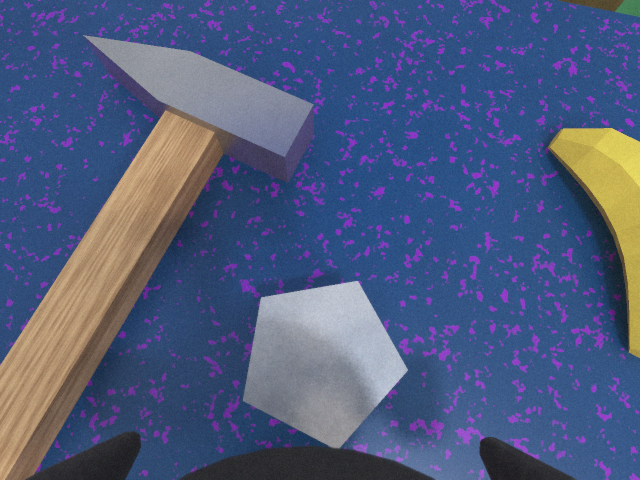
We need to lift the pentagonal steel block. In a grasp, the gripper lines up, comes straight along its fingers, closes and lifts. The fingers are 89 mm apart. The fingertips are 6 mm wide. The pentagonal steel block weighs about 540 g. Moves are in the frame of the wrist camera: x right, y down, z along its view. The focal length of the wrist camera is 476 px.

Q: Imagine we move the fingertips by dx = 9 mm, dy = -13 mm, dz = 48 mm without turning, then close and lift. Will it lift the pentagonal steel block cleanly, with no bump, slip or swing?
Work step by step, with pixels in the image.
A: Open fingertips: (214, 350) and (459, 355)
Their height above the table: 20 mm
Way in: clear.
The fingers overlap it by 17 mm from their tips.
Width at the pads: 53 mm
Once gripped, the pads press on it head-on.
Weight: about 540 g
Center of mass: (320, 359)
The pads can hold that.
Answer: Yes.
